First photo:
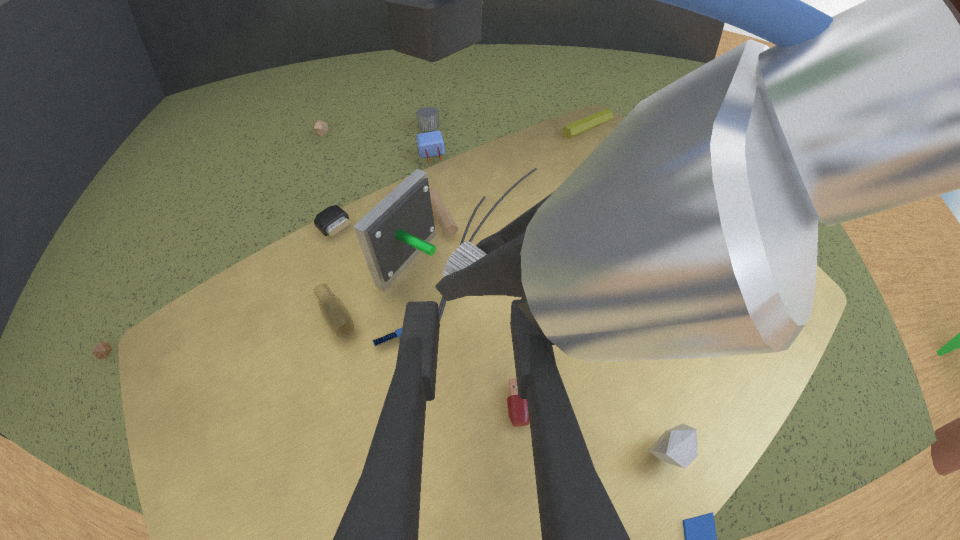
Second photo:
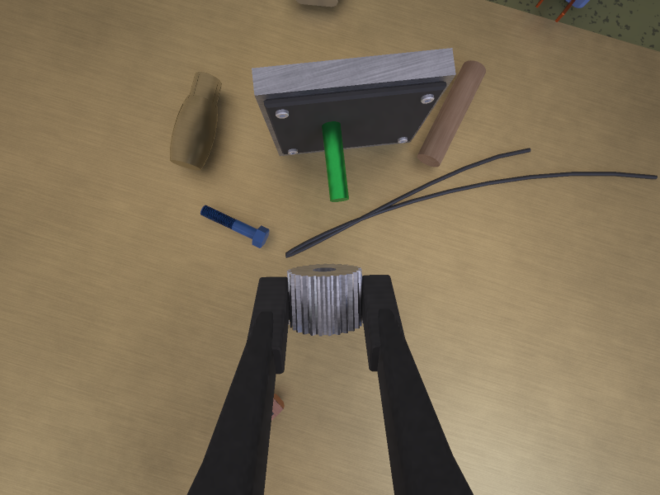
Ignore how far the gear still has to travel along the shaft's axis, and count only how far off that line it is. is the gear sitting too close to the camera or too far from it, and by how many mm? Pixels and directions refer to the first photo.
too close to the camera, 20 mm
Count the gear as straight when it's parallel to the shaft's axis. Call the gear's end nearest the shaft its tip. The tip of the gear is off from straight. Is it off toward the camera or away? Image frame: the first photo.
toward
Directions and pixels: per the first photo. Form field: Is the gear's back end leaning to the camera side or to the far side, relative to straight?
The back end leans 6° to the far side.
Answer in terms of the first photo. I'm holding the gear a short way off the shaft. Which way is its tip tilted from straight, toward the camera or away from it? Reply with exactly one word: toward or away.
toward
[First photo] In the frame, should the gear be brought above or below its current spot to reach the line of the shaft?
Below
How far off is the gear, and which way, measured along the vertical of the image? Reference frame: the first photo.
2 mm toward the top
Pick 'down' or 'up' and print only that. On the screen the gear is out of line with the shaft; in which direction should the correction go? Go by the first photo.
down
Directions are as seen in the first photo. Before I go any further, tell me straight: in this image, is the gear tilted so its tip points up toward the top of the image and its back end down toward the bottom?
Yes
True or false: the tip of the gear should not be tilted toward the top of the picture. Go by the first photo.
True
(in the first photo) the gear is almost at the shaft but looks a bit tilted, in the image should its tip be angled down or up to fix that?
its tip should be angled down.
